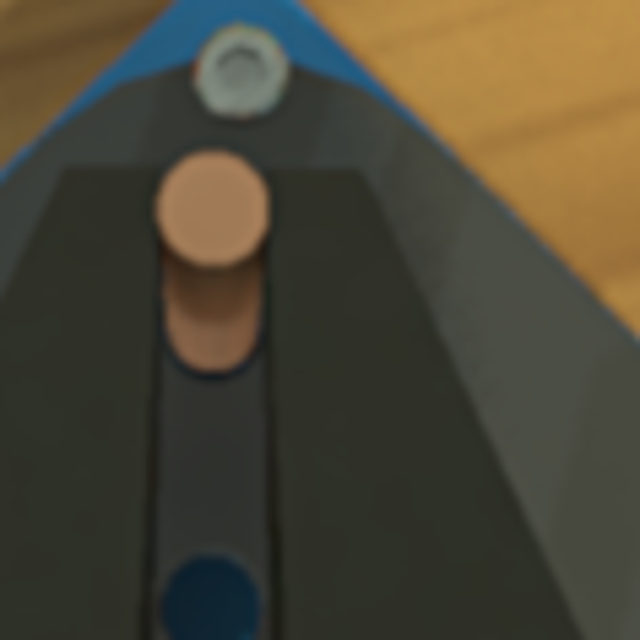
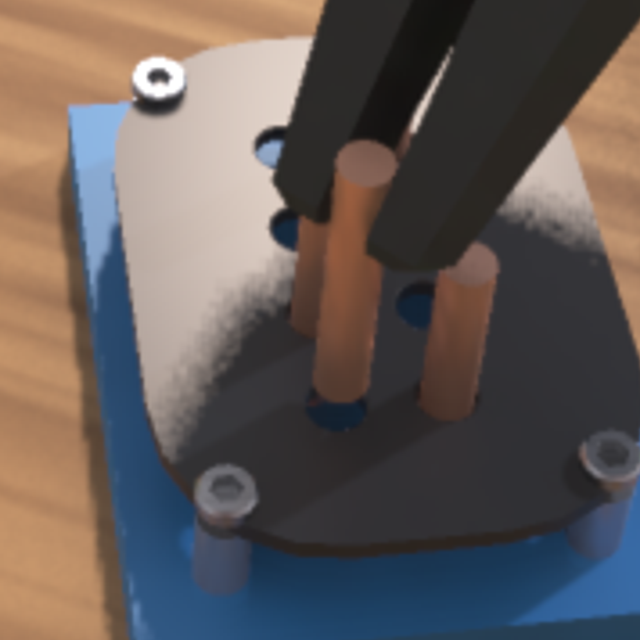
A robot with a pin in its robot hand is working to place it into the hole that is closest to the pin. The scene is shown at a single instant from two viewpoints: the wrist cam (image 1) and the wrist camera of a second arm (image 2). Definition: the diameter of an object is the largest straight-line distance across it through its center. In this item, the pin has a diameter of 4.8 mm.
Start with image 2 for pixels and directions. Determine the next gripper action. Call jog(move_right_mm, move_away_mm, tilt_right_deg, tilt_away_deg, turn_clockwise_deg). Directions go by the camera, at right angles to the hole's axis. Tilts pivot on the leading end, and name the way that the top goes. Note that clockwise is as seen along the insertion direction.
jog(-0.1, -0.2, 0, 0, 0)
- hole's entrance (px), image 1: (212, 327)
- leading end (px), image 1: (212, 322)
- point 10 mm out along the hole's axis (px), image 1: (213, 294)
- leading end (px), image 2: (340, 380)
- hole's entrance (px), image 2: (336, 404)
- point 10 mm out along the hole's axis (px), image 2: (344, 332)
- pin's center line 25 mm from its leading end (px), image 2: (363, 190)
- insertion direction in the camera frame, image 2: [-0.04, 0.76, 0.65]
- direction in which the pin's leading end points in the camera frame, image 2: [-0.04, 0.75, 0.66]
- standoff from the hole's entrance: 3.1 mm
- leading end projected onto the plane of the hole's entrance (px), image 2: (337, 401)
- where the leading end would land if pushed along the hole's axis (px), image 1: (212, 332)
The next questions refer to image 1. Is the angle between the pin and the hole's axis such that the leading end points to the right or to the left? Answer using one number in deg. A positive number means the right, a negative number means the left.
0
